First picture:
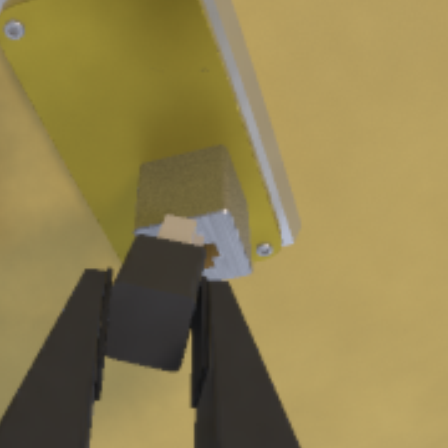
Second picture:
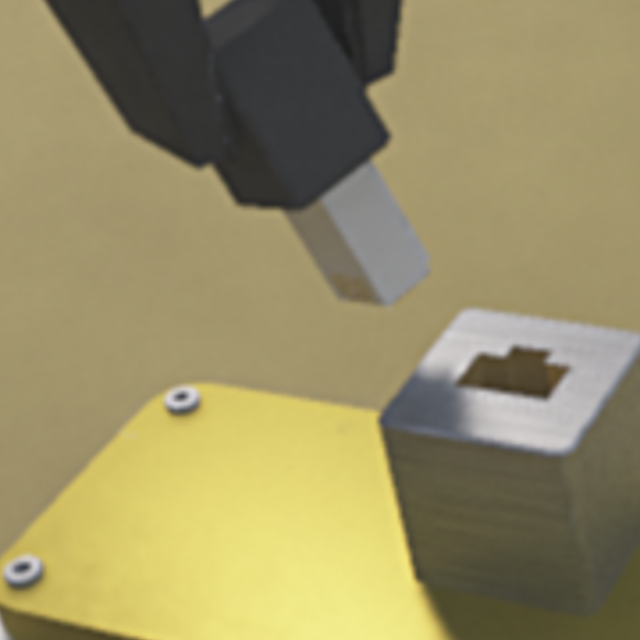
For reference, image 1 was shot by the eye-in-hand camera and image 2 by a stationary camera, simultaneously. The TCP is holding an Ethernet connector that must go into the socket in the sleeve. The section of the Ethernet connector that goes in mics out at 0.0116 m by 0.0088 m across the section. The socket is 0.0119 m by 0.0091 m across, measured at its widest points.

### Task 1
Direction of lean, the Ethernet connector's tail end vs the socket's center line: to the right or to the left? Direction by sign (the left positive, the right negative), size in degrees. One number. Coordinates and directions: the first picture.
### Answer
8
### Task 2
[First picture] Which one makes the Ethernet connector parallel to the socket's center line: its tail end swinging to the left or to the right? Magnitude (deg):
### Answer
right, 8 degrees
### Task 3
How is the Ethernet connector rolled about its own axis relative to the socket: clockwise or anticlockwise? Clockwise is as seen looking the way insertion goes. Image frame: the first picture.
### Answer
clockwise
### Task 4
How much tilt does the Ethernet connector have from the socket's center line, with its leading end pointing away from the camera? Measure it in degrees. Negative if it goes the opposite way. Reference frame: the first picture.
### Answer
20
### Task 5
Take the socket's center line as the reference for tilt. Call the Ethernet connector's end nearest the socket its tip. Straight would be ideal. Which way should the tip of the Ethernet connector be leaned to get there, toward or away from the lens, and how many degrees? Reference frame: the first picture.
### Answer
Toward the lens, 20°
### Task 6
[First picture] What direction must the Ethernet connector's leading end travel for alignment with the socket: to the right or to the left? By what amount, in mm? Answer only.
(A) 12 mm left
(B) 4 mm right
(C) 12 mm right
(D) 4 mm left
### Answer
B
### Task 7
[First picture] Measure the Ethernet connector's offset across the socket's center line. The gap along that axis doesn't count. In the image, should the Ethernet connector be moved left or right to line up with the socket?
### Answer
Right
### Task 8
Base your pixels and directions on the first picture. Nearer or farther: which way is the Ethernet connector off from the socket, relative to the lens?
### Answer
Nearer
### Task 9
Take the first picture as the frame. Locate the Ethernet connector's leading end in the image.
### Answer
[177, 240]
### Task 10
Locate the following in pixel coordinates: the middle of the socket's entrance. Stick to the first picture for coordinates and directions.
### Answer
[194, 254]
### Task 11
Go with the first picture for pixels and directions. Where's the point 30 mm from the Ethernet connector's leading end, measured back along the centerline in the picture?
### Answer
[151, 316]
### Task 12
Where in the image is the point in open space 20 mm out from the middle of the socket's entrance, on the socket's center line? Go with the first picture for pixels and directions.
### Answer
[194, 322]
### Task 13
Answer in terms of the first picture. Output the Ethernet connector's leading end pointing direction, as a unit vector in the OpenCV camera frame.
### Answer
[0.19, -0.30, 0.93]
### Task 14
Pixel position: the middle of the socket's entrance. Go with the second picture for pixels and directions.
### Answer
[512, 376]
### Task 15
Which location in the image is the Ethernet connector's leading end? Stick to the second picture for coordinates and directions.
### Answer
[384, 287]
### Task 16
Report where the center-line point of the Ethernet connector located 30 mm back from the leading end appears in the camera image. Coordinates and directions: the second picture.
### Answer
[242, 55]
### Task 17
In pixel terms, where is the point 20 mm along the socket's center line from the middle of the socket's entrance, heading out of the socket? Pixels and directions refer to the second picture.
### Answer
[485, 221]
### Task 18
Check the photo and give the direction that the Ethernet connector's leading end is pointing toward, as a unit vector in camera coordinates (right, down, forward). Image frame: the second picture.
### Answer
[0.46, 0.77, 0.44]
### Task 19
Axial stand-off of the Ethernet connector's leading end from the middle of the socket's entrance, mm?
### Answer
9 mm
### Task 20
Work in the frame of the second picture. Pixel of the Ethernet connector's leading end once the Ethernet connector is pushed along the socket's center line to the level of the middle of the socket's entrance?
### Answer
[399, 353]
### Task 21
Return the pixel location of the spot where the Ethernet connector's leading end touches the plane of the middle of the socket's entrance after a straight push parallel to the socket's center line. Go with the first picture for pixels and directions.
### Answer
[178, 211]
